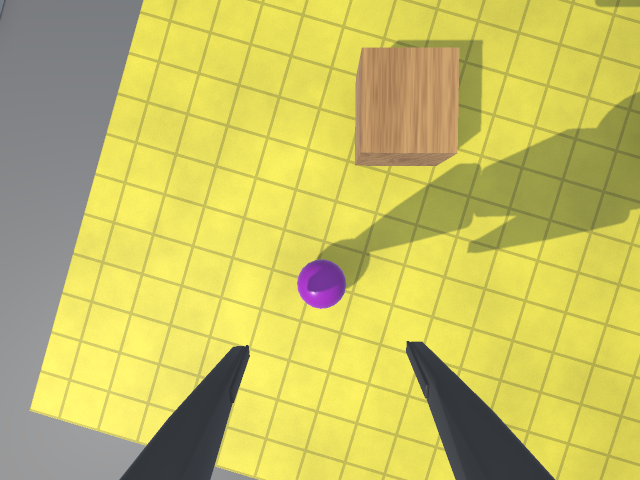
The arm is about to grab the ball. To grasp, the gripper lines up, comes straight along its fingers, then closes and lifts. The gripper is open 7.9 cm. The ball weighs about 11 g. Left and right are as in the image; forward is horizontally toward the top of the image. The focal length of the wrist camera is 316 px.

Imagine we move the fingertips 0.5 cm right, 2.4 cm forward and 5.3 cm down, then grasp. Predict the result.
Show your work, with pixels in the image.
Open fingertips: (274, 285) and (392, 282)
Their height above the table: 1.9 cm
Way in: clear.
The fingers overlap it by 1.4 cm from their tips.
Width at the pads: 3.1 cm
Once gripped, the pads press on it about 10° from head-on.
Weight: about 11 g
Center of mass: (321, 283)
The pads can hold that.
Answer: It's held firmly, and lifts cleanly.

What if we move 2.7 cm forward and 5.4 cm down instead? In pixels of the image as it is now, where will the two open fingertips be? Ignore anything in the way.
(268, 281) and (385, 277)

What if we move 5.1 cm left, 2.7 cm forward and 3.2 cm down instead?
(178, 286) and (308, 282)

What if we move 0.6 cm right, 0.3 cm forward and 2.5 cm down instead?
(269, 328) and (404, 325)
